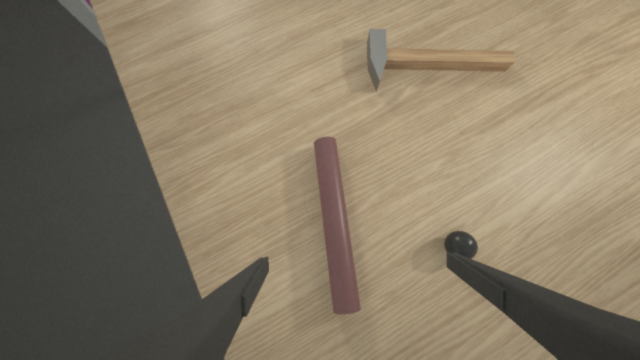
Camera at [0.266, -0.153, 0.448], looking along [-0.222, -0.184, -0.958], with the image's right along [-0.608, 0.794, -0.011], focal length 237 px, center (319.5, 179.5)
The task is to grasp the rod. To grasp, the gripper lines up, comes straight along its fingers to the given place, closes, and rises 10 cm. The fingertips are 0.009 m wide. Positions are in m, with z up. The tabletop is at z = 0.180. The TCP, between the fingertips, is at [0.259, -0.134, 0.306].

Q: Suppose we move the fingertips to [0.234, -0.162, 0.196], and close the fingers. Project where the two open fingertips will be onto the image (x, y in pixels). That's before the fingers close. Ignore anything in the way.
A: [287, 221] and [382, 219]

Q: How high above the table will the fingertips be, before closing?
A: 0.016 m

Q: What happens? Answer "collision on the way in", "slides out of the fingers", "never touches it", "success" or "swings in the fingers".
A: success
